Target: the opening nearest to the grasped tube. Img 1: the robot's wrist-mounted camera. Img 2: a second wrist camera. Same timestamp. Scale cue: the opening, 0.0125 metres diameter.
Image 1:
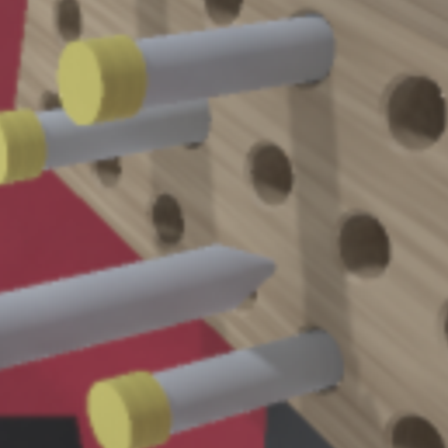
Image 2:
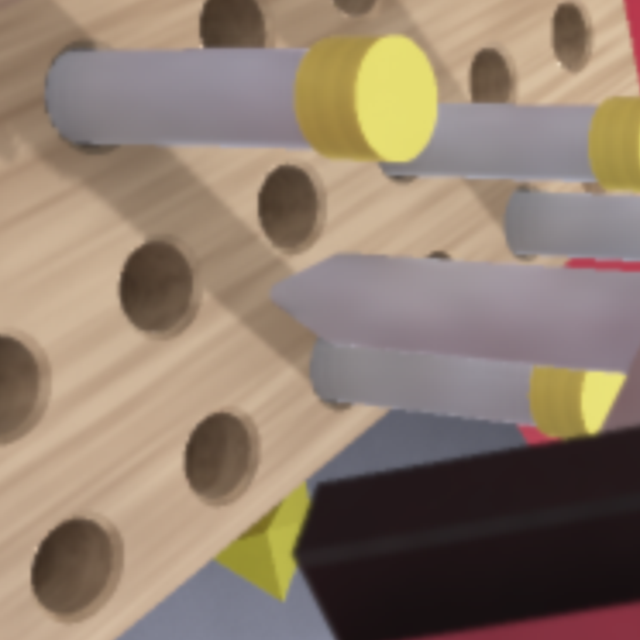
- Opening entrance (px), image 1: (359,248)
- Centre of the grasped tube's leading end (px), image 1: (270,266)
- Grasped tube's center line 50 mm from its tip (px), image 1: (22,326)
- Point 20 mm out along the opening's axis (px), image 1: (273,269)
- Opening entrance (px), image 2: (162,287)
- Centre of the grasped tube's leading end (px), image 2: (278,293)
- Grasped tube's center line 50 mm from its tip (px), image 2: (609,321)
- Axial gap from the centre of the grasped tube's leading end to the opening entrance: 20 mm
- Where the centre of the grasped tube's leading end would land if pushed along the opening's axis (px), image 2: (166,284)
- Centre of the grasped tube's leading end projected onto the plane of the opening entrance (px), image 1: (356,245)

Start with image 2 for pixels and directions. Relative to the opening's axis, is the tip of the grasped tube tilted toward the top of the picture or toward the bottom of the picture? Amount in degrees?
0 degrees

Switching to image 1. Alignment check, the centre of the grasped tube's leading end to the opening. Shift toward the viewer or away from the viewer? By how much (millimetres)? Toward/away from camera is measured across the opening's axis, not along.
Toward, 1 mm
